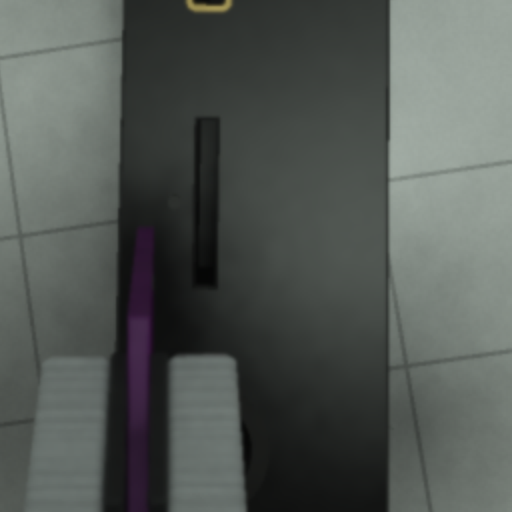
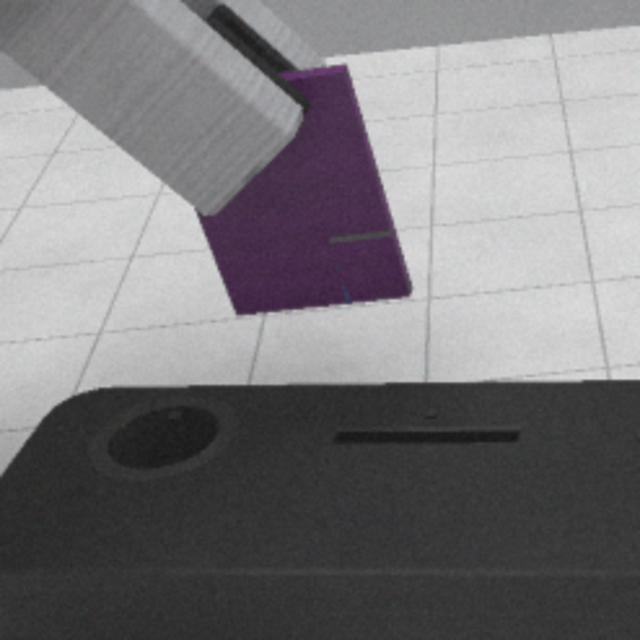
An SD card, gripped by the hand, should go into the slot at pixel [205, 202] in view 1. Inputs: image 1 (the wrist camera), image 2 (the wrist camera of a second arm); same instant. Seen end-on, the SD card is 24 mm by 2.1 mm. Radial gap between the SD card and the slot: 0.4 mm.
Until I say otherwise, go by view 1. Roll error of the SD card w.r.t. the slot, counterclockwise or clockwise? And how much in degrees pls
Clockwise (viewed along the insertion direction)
1° counterclockwise
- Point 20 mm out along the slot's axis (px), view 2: (402, 302)
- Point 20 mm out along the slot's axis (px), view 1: (200, 226)
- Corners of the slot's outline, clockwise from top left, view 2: (336, 429), (518, 427), (515, 440), (331, 441)

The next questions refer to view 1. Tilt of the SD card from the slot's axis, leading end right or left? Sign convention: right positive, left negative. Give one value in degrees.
-5

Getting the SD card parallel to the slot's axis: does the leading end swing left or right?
Right
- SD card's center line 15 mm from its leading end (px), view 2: (290, 204)
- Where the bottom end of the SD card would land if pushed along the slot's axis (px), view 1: (156, 286)
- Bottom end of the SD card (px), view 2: (324, 303)

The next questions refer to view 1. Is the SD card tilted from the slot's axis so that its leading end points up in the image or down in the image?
Up

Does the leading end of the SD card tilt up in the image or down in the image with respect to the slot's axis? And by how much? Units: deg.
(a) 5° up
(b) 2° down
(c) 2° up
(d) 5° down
a
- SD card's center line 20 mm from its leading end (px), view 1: (141, 383)
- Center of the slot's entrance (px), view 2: (424, 434)
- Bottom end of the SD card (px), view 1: (145, 316)
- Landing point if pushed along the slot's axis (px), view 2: (344, 405)

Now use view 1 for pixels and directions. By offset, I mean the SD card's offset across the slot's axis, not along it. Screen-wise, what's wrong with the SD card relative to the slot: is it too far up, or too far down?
It's too far down on the screen.

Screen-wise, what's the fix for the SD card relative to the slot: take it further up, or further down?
Take it further up on the screen.
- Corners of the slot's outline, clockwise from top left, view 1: (197, 119), (216, 120), (214, 286), (194, 285)

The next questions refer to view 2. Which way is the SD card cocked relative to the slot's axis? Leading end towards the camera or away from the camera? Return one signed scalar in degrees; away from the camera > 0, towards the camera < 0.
3

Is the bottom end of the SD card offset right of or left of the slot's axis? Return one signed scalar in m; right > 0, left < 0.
-0.0098

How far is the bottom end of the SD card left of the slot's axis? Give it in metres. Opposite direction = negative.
0.0098
